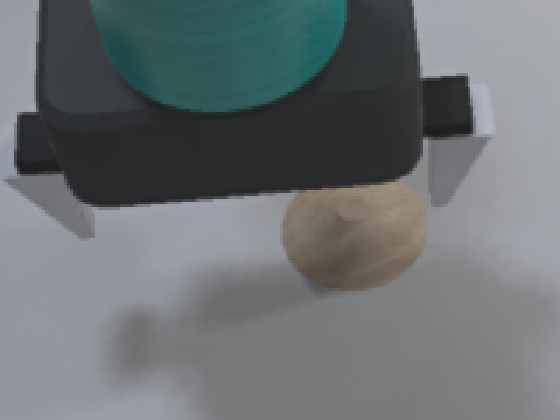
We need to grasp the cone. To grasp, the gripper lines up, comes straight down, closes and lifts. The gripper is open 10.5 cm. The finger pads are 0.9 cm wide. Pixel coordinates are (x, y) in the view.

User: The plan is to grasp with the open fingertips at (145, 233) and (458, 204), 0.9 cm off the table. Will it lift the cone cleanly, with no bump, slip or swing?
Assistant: No
